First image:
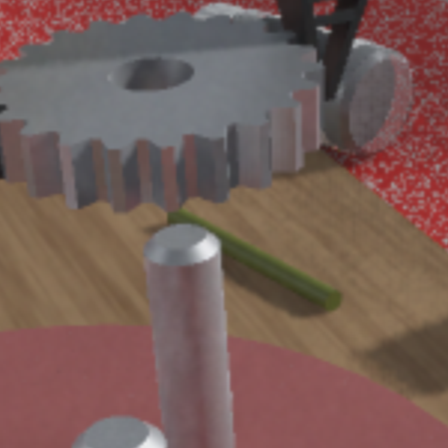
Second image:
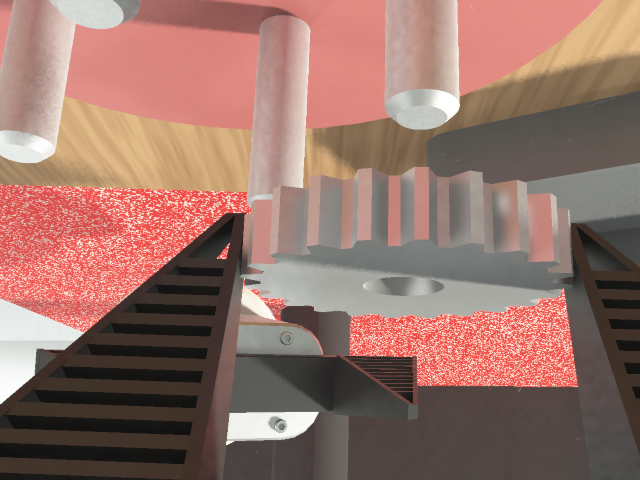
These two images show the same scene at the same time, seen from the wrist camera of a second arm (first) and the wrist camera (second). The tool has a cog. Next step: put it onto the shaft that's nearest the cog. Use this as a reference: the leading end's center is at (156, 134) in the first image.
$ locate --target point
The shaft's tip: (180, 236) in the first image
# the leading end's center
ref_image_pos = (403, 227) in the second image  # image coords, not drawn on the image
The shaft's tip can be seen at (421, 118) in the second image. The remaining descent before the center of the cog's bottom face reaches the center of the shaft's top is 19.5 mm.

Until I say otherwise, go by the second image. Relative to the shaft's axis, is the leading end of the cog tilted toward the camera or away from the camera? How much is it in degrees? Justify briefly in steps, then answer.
If it were straight, the cog would be seen about 71° from end-on
It's seen about 72° from end-on
Its tail end leans 72 - 71 = 1° away from the camera, so its leading end points toward the camera
Answer: Toward, 1 deg

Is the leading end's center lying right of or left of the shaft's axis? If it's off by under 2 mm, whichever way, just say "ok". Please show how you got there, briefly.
Leading end at (403, 227), shaft at (421, 118)
Gap along the axis ≈ 19.5 mm
Pushed straight on, it lands at (404, 121)
Its miss has a component of 17.8 px left
Scale that way ≈ 5.83 px/mm
Offset = 17.8 / 5.83 = 3.1 mm
Answer: Left
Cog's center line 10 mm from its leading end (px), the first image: (151, 74)
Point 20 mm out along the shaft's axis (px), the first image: (170, 124)
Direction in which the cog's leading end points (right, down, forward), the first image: [0.06, 0.81, 0.58]
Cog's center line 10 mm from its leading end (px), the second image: (403, 286)
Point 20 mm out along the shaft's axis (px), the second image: (422, 227)
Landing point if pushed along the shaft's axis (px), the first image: (167, 244)
